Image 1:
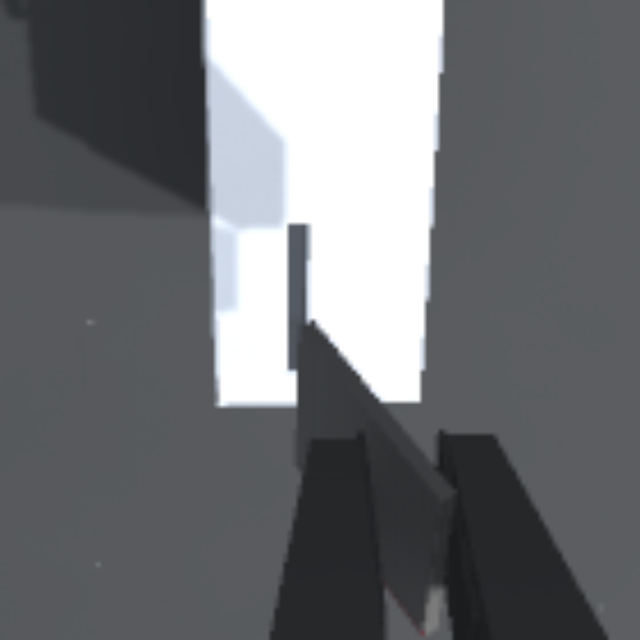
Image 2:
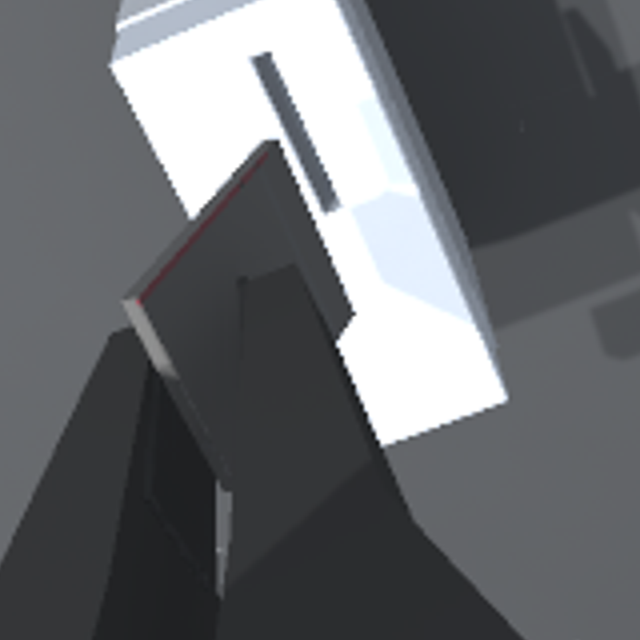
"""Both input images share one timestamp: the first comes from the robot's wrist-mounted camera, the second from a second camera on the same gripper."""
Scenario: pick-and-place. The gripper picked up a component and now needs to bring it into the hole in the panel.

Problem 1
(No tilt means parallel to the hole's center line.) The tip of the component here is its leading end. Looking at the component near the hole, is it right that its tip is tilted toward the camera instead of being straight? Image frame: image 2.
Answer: Yes

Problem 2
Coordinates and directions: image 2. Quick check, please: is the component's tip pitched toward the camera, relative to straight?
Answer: Yes

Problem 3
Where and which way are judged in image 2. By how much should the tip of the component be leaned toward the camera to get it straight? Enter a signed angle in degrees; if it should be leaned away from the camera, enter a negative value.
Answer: -5°

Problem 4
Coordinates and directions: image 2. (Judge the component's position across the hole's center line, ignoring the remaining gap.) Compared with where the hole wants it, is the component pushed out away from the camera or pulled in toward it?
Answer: Pushed out

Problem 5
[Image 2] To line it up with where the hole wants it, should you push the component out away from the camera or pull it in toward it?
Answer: Pull in

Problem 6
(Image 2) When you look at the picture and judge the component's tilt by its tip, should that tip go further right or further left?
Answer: The tip should go further left.
